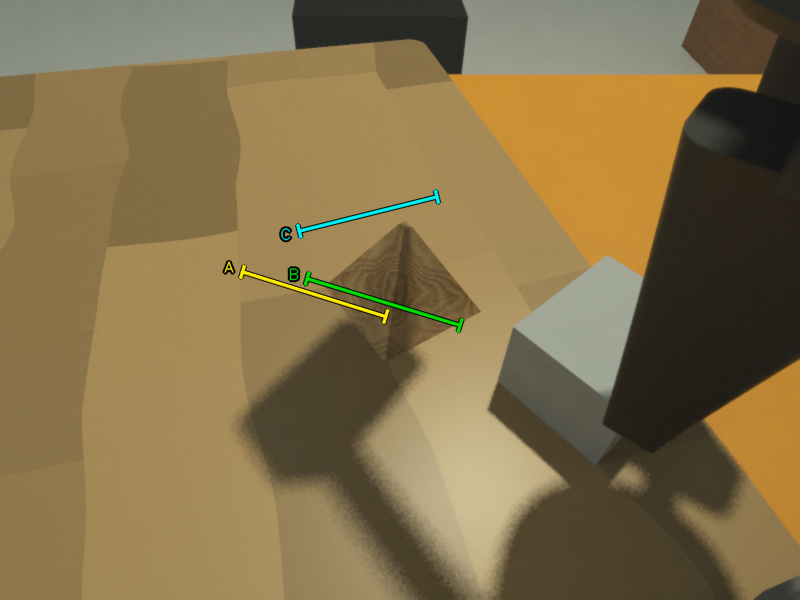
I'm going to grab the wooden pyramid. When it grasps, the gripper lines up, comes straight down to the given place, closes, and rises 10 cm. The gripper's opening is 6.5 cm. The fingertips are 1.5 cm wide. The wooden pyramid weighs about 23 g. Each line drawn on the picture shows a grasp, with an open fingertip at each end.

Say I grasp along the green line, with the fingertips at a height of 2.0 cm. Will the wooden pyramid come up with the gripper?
No.
